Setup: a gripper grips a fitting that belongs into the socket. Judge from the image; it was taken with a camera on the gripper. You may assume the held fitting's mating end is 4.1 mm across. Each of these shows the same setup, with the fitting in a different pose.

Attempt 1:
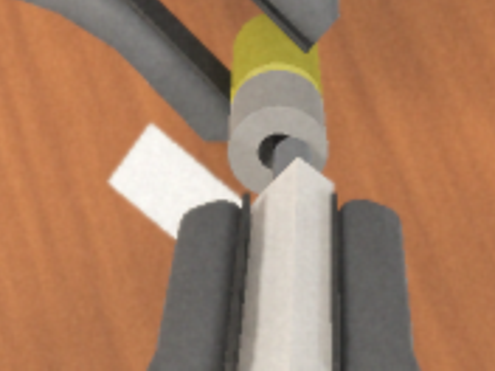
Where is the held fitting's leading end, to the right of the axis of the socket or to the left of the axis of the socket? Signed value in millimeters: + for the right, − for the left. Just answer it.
1.6
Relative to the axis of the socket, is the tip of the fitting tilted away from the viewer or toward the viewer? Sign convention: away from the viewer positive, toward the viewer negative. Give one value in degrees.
-3

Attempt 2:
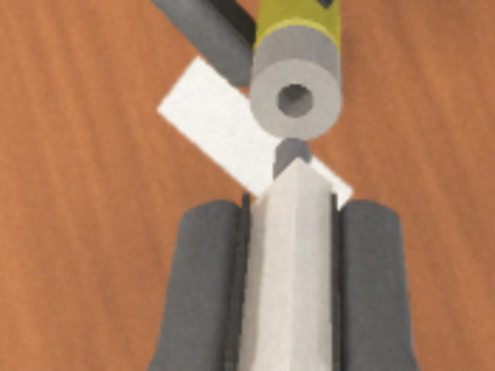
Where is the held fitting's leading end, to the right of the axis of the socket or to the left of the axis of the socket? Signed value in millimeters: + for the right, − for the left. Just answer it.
0.0
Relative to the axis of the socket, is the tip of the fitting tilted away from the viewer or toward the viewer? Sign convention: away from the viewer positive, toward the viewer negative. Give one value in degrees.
0
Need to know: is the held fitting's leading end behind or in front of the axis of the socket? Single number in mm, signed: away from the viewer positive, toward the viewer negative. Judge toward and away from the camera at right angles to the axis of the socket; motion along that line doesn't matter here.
0.0

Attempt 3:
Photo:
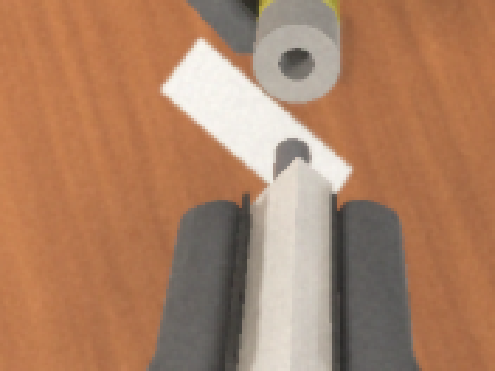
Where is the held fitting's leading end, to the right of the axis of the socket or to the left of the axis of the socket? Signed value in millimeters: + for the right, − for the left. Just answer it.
0.0
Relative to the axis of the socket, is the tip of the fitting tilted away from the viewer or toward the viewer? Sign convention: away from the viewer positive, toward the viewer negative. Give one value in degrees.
0
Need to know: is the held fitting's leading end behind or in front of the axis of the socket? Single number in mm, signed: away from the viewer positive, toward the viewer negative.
0.0

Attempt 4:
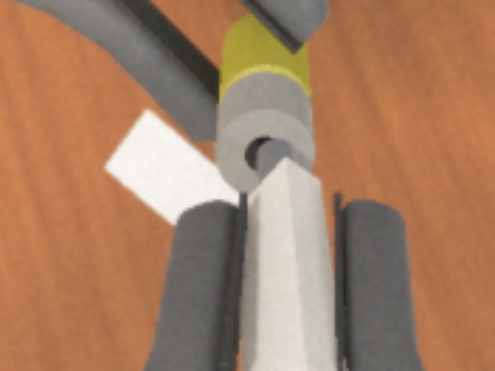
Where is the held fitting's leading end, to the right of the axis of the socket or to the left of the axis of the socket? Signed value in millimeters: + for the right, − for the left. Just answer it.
1.1
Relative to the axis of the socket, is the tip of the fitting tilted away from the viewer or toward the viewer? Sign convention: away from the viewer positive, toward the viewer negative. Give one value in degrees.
-2
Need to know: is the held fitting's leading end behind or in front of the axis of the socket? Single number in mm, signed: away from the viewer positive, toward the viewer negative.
-0.2

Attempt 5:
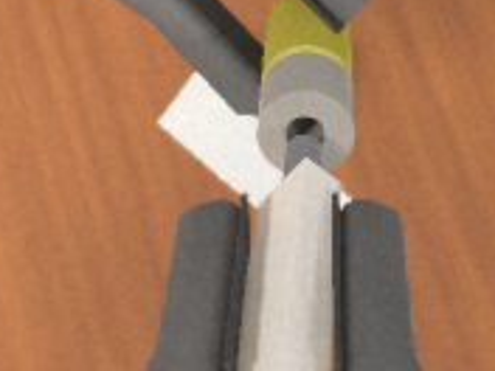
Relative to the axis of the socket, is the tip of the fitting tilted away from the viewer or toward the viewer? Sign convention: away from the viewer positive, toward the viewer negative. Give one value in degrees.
-3
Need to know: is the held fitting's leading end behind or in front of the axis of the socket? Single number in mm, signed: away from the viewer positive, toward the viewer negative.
0.2

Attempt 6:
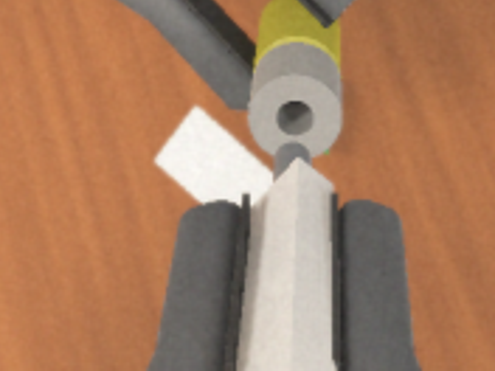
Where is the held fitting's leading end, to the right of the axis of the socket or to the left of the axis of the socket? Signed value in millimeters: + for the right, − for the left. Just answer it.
0.0
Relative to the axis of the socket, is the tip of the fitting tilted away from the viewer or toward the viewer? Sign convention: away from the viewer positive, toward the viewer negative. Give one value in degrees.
0
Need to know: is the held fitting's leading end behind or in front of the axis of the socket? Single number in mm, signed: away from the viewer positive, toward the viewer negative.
0.1

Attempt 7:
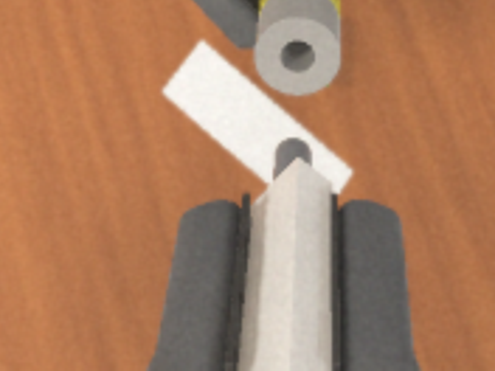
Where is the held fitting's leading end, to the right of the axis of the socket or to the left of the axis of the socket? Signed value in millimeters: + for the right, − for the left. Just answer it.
0.0
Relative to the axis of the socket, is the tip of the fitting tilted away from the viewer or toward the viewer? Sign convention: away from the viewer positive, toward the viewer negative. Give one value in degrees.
0
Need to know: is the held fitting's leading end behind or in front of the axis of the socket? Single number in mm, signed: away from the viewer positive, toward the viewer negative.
0.0

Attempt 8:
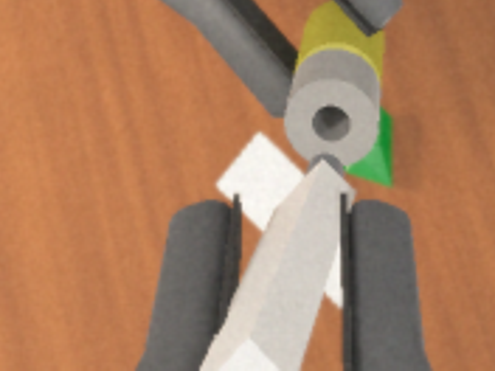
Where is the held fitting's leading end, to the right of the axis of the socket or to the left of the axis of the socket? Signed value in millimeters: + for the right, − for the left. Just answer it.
0.2
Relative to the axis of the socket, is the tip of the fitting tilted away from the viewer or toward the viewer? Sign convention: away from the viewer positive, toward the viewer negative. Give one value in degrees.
6
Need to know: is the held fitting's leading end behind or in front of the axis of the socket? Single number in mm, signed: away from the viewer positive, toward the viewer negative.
1.4
